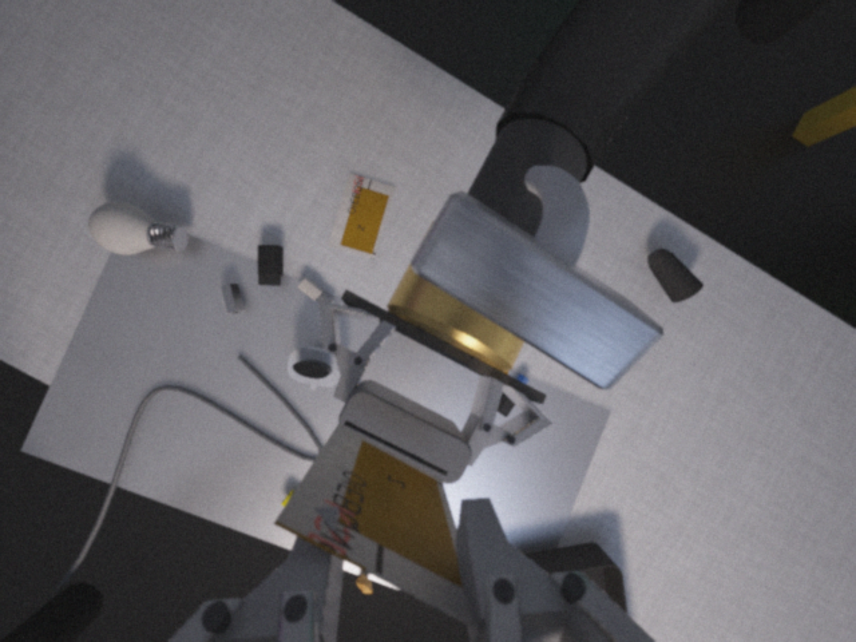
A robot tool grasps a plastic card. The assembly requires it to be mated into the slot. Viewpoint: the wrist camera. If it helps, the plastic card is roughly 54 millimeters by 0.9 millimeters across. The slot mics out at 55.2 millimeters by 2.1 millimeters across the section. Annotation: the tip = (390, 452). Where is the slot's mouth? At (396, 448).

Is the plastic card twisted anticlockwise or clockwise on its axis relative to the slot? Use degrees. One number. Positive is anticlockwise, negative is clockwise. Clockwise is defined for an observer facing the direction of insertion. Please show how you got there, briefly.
Across its tip, its midline runs from (340, 425) to (439, 479)
Matched to the slot, that would run from (339, 427) to (439, 477)
So it's rolled about 2° clockwise
Final answer: -2
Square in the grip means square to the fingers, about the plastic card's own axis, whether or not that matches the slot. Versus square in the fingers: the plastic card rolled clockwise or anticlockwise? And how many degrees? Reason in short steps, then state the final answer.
Across its tip, its midline runs from (340, 425) to (439, 479)
Square in the fingers, that would run from (332, 455) to (446, 450)
So it's rolled about 31° clockwise
Final answer: 31° clockwise
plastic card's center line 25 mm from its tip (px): (389, 473)
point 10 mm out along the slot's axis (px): (396, 454)
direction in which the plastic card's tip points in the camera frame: [-0.08, 0.03, 1.00]
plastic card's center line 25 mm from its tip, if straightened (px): (389, 473)
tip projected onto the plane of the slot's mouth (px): (390, 446)
